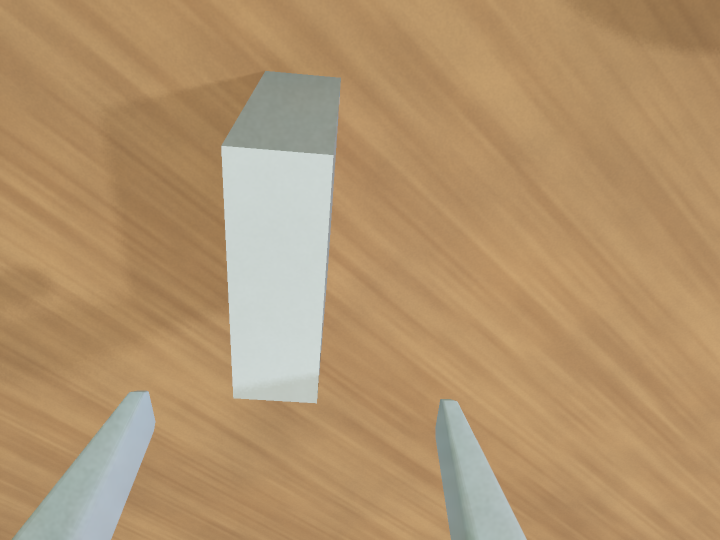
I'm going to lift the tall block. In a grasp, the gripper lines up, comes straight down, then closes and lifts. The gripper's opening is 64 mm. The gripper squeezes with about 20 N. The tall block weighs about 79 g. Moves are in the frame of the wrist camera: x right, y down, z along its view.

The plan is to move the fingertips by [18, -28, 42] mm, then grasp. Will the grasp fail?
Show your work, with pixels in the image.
Open fingertips: [266, 277] and [479, 285]
Their height above the table: 24 mm
Way in: a finger hits the tall block at [245, 374].
Answer: Yes
